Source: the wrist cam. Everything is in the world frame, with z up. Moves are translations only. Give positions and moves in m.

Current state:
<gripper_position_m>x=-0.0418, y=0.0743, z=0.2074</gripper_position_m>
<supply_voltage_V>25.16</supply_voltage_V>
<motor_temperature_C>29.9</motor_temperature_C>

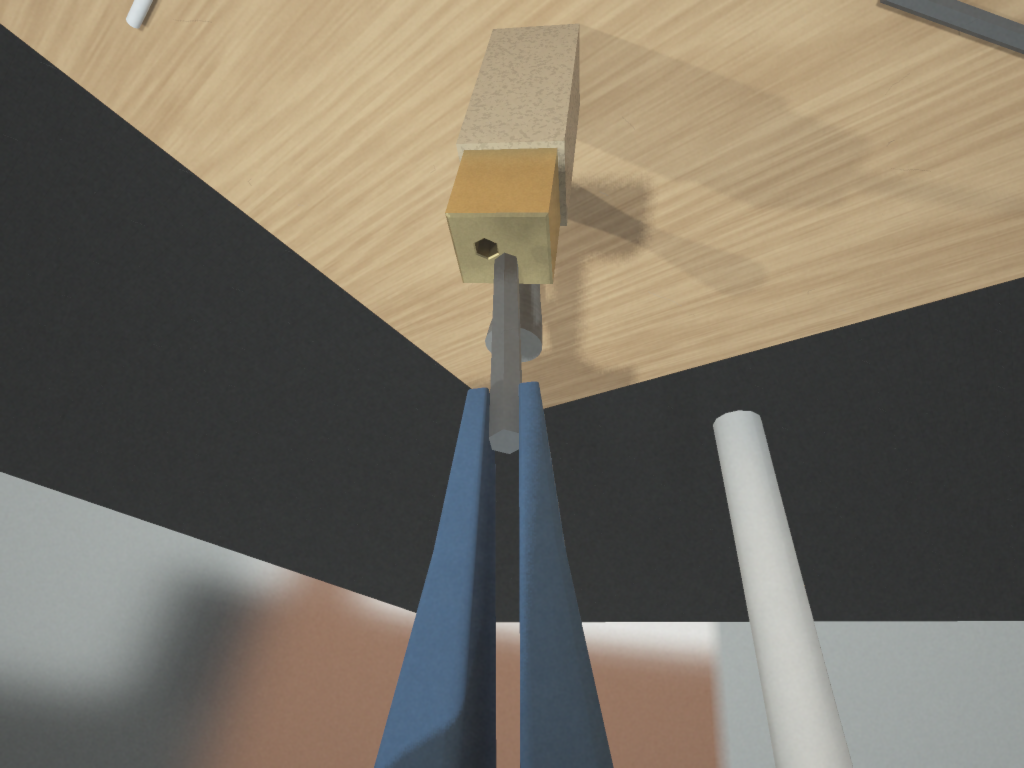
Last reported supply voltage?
25.16 V
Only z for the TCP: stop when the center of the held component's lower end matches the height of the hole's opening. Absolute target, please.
x=-0.0418, y=0.0743, z=0.1979
